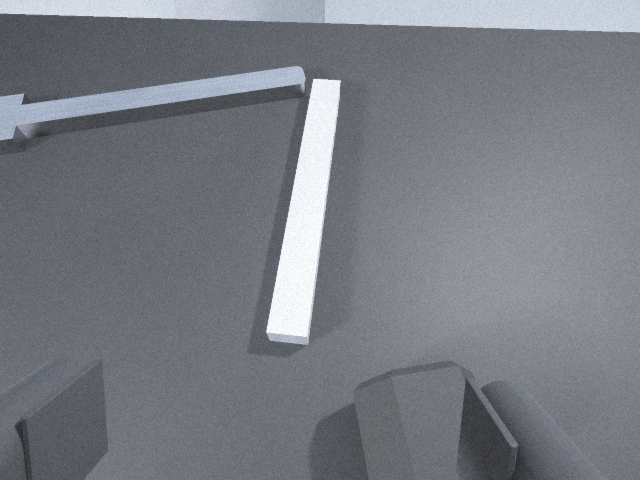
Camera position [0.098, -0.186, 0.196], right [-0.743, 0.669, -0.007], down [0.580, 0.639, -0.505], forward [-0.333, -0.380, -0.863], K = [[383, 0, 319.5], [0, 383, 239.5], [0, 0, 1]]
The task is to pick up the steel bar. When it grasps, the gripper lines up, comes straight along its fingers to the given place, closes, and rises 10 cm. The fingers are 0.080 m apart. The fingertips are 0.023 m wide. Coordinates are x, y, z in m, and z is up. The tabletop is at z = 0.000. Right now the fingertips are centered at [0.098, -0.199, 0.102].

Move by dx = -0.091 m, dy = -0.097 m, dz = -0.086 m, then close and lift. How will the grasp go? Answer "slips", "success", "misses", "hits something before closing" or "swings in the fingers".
success
